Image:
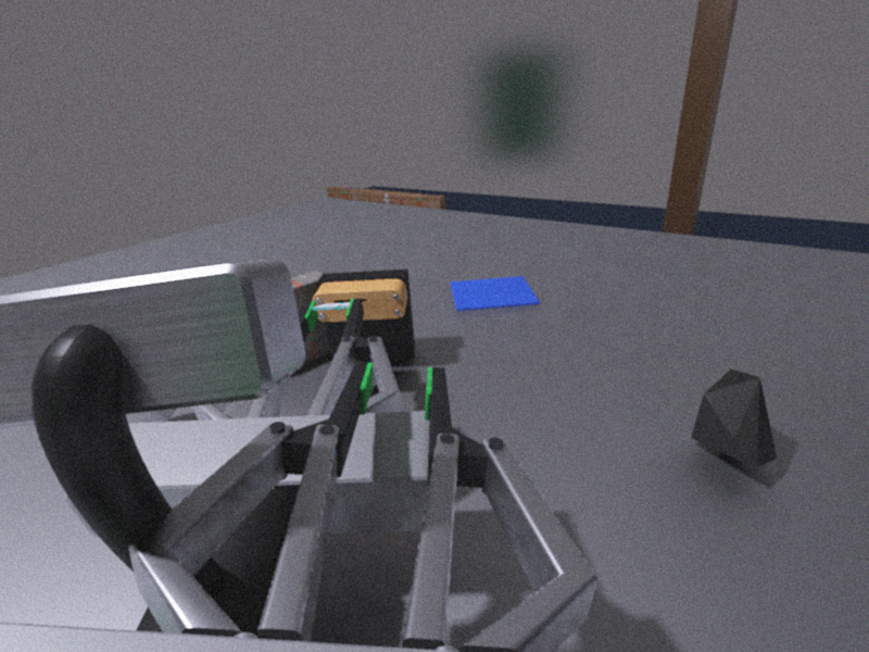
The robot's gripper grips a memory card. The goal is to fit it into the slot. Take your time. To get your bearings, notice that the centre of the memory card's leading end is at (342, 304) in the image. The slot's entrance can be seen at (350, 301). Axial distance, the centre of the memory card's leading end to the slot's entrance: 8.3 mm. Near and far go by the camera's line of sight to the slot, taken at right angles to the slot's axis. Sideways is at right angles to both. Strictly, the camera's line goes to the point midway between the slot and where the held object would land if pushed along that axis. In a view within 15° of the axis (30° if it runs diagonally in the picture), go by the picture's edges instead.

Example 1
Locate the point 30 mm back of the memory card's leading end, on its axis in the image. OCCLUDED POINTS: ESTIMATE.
(330, 307)

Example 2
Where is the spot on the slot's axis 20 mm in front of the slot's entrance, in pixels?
(345, 312)

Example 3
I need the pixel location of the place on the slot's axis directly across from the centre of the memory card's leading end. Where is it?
(348, 305)

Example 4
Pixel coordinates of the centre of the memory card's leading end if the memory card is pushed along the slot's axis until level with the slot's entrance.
(344, 299)

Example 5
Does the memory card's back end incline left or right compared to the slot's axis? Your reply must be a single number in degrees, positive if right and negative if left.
-10

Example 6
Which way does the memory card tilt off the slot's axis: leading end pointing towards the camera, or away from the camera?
away

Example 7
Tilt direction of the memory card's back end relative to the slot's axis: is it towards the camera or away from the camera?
towards
